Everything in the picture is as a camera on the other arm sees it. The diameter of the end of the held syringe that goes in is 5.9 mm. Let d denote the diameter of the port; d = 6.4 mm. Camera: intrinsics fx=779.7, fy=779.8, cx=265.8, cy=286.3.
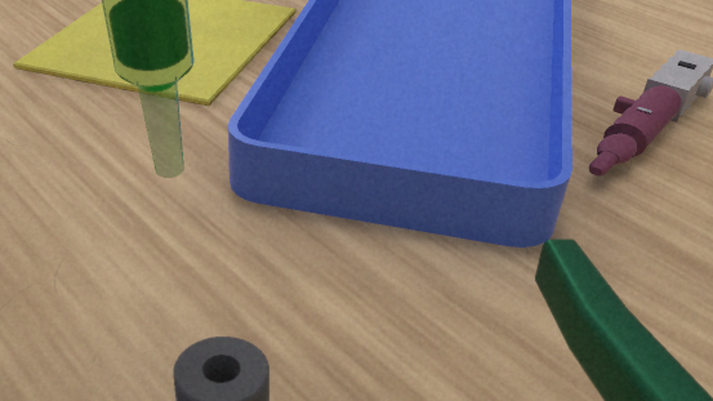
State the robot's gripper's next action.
Swing the held syringe's upper end 2.3 deg right and 6.8 deg away from the camera, pivoting on its leading end. Move the held syringe 6 mm right and 23 mm towards the camera. Then slide it straight in.
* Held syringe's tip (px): (169, 168)
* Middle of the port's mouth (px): (221, 368)
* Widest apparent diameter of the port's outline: 38 px
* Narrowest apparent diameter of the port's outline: 28 px
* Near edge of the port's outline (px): (222, 382)
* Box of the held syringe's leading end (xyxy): [155, 159, 183, 178]
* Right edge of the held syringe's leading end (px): (183, 167)
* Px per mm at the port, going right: 6.0
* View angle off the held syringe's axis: 51.2 deg
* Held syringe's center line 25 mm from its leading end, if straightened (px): (156, 21)
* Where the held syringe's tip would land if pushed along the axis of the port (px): (180, 282)
